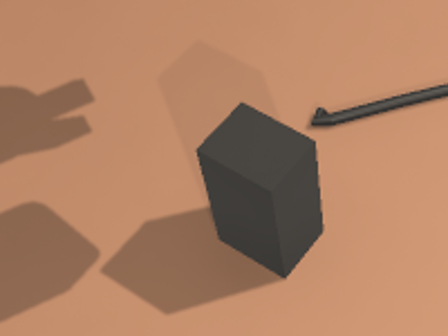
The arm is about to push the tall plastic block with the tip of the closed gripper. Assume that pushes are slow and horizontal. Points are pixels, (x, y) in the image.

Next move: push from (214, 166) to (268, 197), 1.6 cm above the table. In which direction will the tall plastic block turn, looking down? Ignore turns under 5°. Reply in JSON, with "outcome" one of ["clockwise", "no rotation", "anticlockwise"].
{"outcome": "clockwise"}
